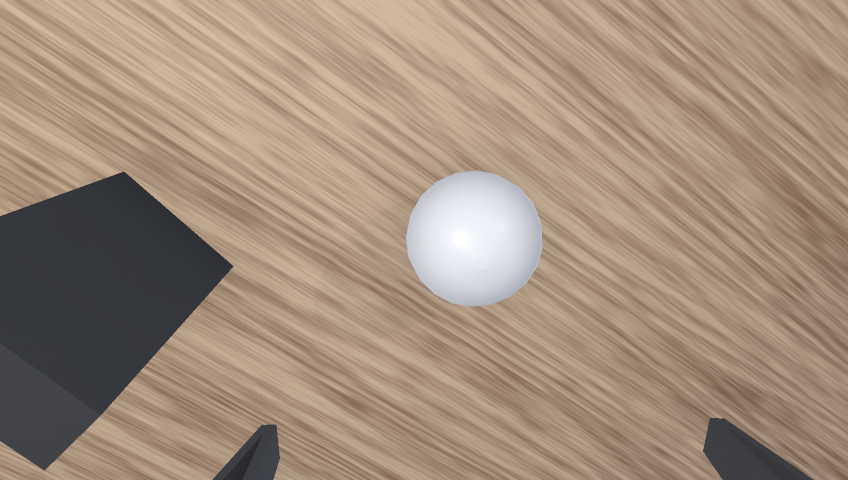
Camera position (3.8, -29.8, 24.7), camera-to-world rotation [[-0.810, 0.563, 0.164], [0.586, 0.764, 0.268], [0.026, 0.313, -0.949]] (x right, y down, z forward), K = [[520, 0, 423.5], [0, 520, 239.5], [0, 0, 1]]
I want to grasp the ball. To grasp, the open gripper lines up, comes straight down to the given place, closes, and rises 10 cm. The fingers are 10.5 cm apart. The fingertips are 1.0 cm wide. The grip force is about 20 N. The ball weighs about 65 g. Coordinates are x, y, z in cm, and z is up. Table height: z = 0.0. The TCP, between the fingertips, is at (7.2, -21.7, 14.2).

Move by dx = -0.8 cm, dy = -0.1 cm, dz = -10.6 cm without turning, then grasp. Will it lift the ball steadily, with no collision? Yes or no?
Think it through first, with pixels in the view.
Open fingertips: (350, 264) and (591, 262)
Their height above the table: 3.6 cm
Way in: clear.
The fingers overlap it by 2.3 cm from their tips.
Width at the pads: 5.5 cm
Once gripped, the pads press on it about 15° from head-on.
Weight: about 65 g
Center of mass: (473, 238), 0.9 cm horizontally from the middle of where it's gripped
The pads can hold that.
Answer: Yes

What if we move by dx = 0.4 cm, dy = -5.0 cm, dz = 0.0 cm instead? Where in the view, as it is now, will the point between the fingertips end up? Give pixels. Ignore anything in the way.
(354, 298)

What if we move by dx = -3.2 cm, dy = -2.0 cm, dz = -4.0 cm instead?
(524, 248)

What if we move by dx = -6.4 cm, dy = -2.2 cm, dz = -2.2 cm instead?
(644, 196)

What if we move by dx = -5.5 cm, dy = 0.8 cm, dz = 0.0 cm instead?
(713, 342)

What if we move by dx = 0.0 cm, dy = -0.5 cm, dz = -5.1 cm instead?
(462, 324)

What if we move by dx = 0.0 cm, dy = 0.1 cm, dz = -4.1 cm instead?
(477, 355)

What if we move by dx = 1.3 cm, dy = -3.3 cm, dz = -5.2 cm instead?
(381, 282)
